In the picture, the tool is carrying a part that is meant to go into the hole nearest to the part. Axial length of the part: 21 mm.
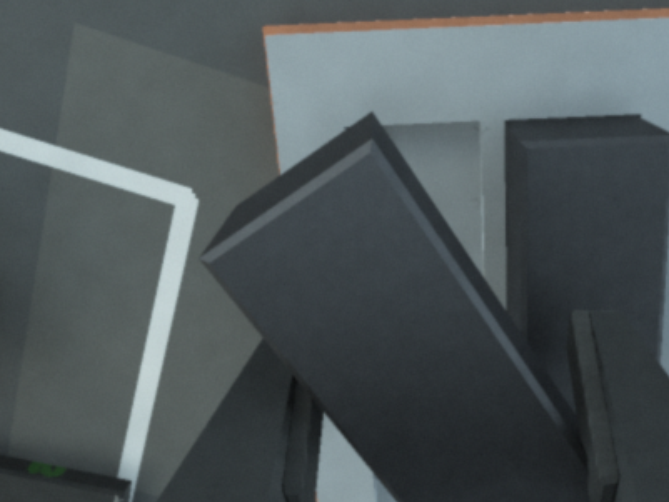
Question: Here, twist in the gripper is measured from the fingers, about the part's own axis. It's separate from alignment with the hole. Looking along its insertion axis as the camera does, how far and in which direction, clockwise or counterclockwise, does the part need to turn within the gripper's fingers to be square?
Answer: It needs to turn 31° clockwise in the fingers.
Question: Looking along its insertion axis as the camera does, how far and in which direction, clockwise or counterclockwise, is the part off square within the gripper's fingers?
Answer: It's 31° counterclockwise off square in the fingers.
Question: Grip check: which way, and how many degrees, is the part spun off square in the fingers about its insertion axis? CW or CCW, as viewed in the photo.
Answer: CCW 31°
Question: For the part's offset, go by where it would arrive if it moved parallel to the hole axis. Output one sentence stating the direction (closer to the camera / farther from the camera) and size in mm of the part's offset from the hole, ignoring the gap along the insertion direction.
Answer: The part is 3 mm closer to the camera.
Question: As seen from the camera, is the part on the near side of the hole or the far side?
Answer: near
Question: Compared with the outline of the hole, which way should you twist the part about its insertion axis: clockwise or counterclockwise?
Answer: Twist it clockwise.
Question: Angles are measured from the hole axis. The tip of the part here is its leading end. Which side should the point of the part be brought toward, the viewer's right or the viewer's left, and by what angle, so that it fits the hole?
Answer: The viewer's right, 4°
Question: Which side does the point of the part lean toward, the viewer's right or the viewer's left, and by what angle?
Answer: The viewer's left, 4°
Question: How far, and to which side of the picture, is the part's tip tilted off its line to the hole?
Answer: 4° to the left
